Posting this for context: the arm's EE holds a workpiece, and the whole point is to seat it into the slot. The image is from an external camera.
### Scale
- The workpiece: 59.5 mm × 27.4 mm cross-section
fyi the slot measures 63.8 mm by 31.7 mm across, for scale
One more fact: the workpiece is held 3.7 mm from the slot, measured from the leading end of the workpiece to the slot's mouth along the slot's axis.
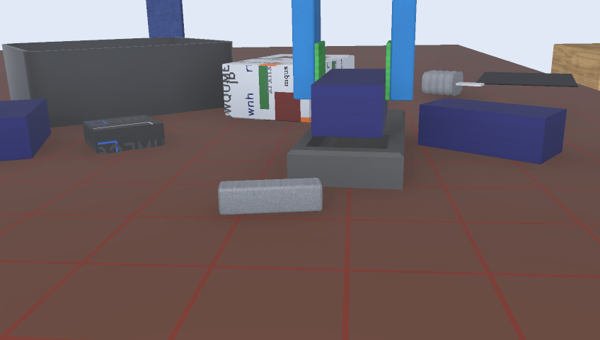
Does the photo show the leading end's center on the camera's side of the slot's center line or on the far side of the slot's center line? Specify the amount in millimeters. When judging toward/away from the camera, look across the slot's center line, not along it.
0 mm
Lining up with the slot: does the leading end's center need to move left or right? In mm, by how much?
0 mm
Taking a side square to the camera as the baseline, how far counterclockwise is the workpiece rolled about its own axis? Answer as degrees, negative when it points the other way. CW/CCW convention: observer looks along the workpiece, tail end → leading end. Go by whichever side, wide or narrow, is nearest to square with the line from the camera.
-5.3
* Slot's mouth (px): x=353, y=130
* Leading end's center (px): x=353, y=122
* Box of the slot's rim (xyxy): [305, 116, 392, 148]
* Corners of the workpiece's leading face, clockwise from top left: x=331, y=110, x=387, y=110, x=382, y=138, x=311, y=136
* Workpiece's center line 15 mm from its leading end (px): x=353, y=88
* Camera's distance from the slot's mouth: 24.5 cm
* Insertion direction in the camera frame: [0.02, 0.96, 0.27]
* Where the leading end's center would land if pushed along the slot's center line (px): x=353, y=130
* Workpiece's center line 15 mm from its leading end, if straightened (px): x=353, y=88
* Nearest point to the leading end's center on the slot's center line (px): x=353, y=122
